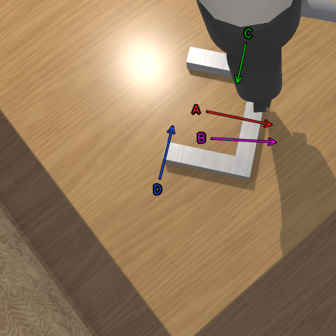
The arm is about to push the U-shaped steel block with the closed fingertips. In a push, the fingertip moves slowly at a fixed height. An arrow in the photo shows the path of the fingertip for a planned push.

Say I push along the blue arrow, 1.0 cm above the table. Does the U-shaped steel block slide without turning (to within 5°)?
No
